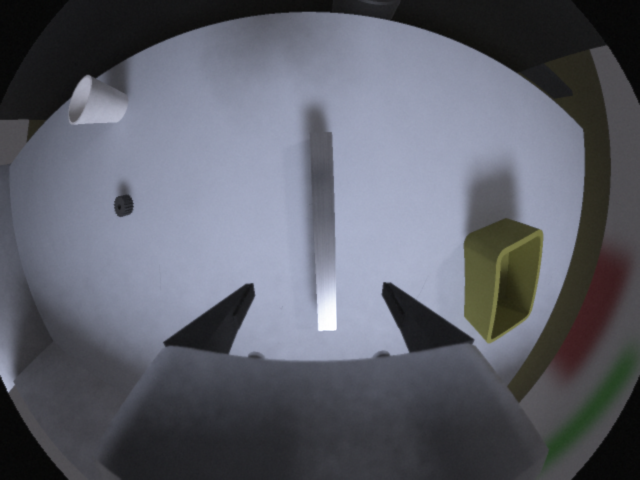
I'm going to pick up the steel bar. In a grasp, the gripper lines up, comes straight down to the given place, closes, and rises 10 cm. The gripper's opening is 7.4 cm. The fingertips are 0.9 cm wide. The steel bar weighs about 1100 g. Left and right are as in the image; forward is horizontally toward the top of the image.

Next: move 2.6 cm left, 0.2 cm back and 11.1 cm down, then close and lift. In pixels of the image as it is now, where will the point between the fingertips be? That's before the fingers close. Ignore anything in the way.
(293, 238)

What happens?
A finger hits the steel bar on the way in.
